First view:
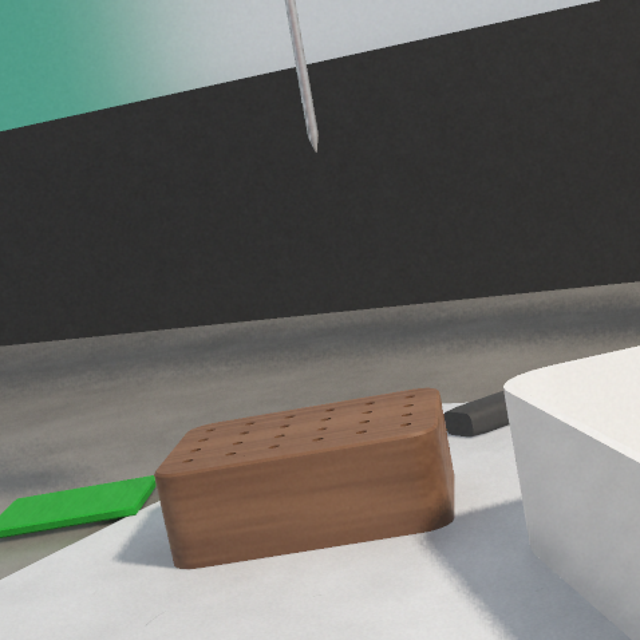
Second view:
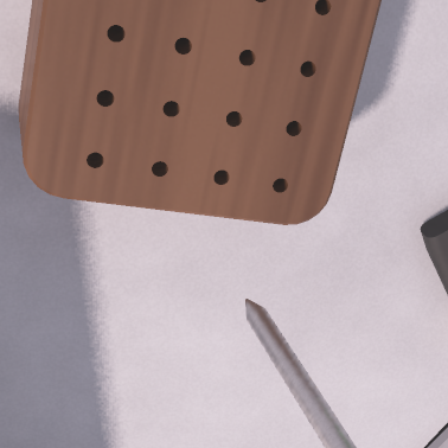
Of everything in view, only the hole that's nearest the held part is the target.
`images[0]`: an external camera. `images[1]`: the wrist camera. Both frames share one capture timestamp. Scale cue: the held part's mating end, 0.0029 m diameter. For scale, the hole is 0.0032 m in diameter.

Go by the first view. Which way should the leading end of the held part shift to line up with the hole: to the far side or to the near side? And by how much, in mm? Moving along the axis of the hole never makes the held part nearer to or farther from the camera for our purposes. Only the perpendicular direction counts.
Far side, 1.7 mm

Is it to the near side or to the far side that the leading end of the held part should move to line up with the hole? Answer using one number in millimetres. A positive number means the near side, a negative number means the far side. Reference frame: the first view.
-1.7

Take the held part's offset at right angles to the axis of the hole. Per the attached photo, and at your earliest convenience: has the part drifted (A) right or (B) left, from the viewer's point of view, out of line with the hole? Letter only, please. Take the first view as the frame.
A

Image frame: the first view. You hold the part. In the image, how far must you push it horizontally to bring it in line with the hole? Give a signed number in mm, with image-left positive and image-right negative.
+0.8 mm

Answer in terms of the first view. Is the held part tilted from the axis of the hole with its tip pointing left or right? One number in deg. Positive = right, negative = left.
-1.0

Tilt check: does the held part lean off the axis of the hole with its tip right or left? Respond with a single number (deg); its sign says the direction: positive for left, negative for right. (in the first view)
1.0

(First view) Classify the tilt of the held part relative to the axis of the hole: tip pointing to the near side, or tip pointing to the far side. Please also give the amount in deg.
Near side, 5.6°

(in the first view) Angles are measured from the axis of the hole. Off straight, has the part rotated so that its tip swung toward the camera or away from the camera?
Toward the camera
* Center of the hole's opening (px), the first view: (364, 422)
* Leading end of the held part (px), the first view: (315, 151)
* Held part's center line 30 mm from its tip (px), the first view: (297, 41)
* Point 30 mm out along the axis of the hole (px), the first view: (344, 319)
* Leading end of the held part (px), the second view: (246, 299)
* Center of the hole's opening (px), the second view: (171, 109)
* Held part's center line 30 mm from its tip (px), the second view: (330, 431)
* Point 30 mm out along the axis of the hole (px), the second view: (198, 165)
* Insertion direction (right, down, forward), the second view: [-0.32, -0.45, 0.83]
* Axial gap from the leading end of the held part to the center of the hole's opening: 77.2 mm
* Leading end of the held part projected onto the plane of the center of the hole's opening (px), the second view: (162, 112)
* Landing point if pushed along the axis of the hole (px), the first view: (367, 422)

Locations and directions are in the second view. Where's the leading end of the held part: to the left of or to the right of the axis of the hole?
Left
